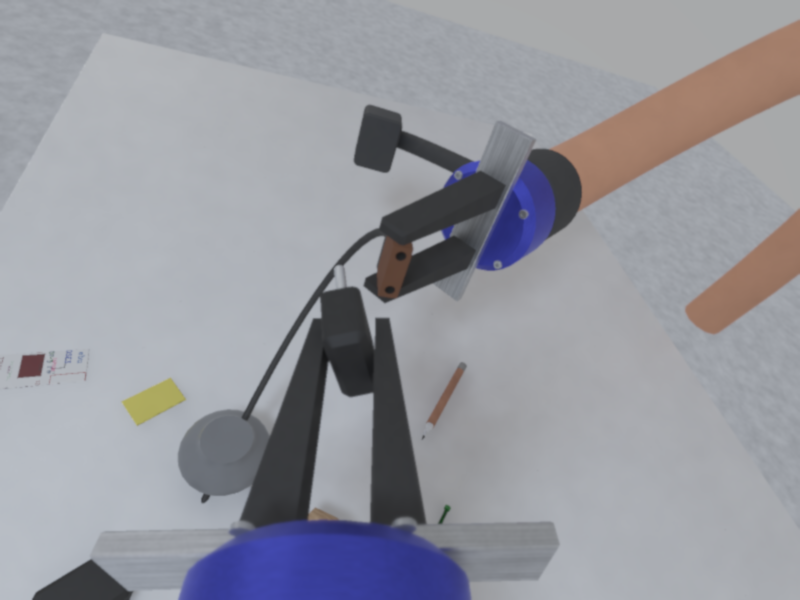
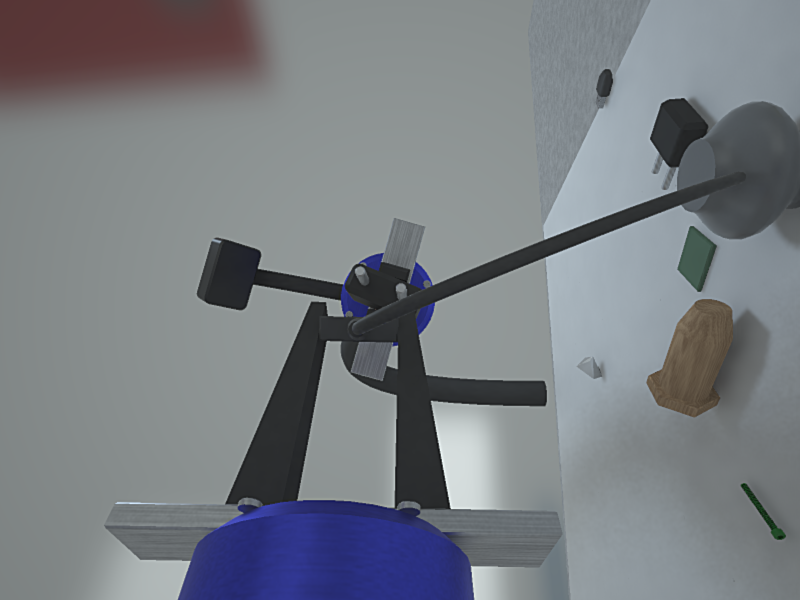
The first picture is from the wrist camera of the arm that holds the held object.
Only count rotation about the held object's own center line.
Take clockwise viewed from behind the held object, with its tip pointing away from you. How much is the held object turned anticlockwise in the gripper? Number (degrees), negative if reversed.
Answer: 7

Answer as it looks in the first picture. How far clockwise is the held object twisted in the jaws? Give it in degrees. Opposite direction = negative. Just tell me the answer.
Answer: -7

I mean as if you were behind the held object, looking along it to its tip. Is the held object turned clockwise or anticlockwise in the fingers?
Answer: anticlockwise

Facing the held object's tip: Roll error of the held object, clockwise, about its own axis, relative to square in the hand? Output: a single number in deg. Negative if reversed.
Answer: 7
